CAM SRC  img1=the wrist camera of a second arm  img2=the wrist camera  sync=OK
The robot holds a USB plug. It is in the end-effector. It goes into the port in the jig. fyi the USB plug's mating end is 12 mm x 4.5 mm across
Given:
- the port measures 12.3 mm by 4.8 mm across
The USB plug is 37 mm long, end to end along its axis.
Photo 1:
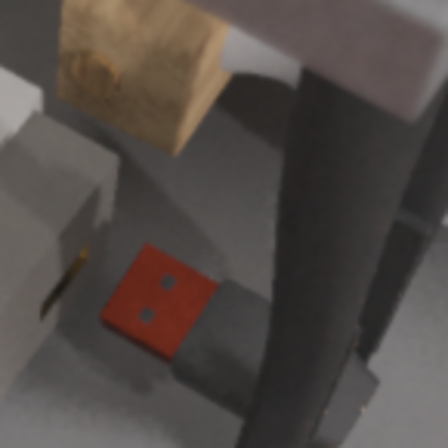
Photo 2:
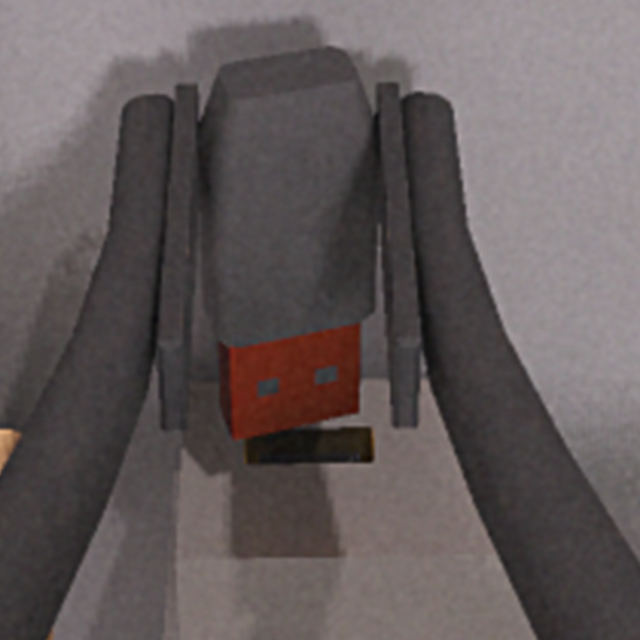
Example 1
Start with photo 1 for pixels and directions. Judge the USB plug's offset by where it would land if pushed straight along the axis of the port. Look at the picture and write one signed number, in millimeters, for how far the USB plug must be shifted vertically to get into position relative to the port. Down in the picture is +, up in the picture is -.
+4 mm
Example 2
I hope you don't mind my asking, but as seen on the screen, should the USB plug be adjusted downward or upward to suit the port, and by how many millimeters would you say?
Downward, 4 mm
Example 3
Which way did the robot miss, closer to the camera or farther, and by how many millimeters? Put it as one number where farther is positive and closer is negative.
-3 mm
